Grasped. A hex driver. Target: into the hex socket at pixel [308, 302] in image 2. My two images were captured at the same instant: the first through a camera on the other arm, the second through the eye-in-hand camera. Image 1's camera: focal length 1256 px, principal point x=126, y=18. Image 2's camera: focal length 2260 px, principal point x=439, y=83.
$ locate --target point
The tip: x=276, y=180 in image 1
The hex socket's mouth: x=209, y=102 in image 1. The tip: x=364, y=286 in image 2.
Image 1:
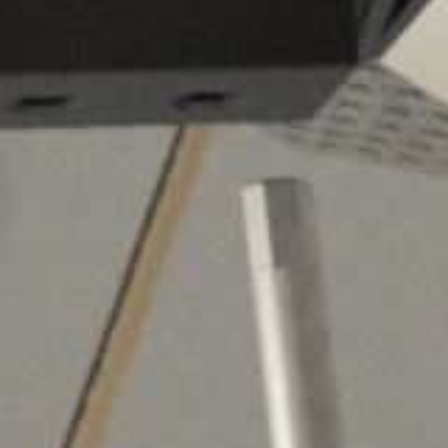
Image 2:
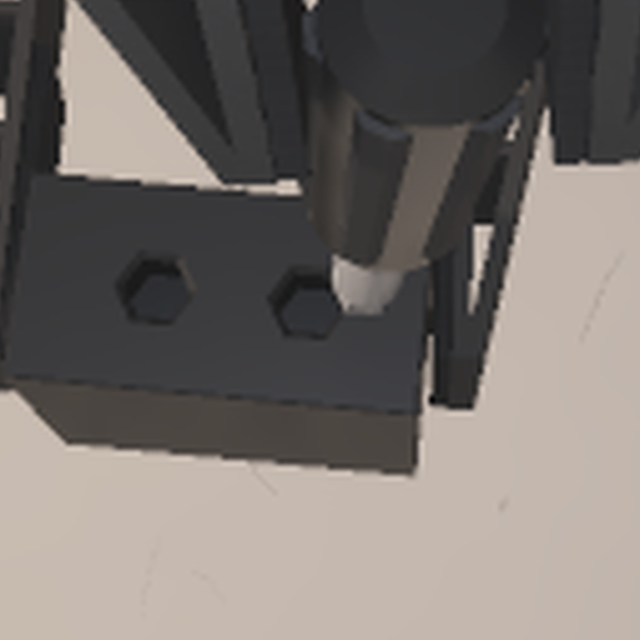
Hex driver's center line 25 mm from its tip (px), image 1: x=303, y=402
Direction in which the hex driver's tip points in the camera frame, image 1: [-0.10, -0.97, 0.22]
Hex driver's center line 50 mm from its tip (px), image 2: x=381, y=217
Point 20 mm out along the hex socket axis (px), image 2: x=301, y=266
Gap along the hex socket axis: 9.8 mm
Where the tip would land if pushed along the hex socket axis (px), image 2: x=366, y=303
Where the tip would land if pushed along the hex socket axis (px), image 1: x=270, y=99
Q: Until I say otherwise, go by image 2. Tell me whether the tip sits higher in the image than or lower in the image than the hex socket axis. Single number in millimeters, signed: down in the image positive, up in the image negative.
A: +0.1
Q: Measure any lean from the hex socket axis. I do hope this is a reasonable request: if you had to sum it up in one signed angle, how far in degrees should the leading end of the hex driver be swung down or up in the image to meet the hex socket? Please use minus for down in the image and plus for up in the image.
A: -4°
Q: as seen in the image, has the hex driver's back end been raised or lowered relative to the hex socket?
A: it's been lowered.
